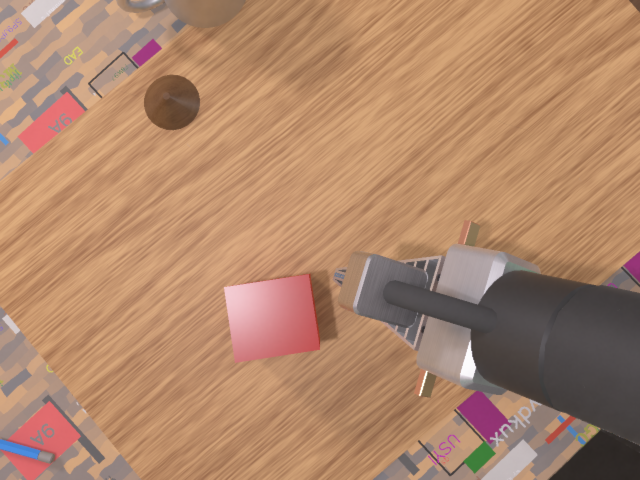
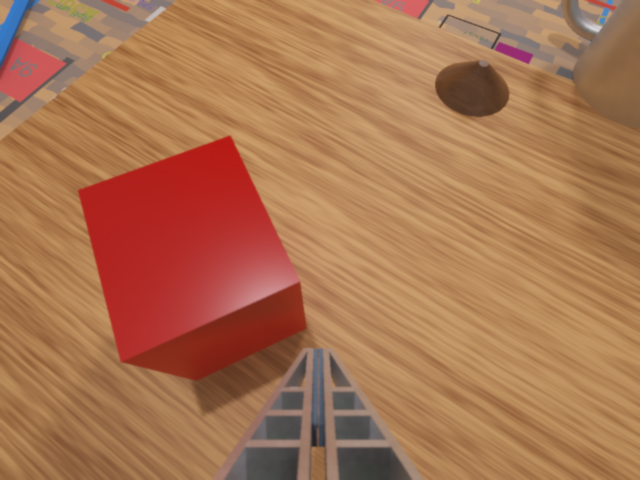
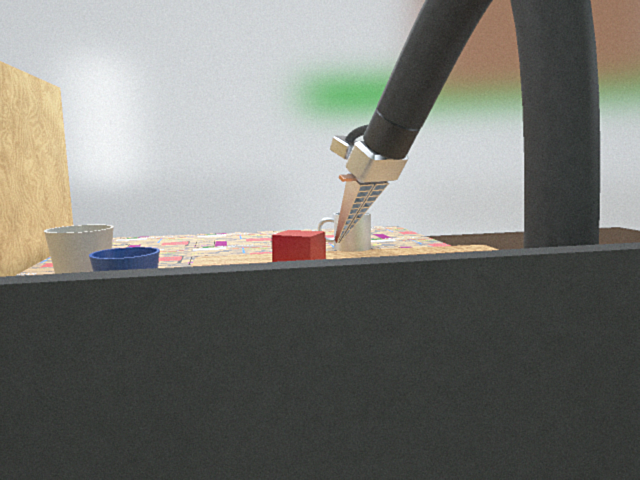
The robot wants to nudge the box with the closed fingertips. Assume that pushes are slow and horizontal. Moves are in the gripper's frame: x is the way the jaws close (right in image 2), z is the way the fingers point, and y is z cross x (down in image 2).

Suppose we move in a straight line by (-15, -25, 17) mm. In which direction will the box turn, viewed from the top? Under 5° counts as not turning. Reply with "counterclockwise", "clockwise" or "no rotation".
counterclockwise
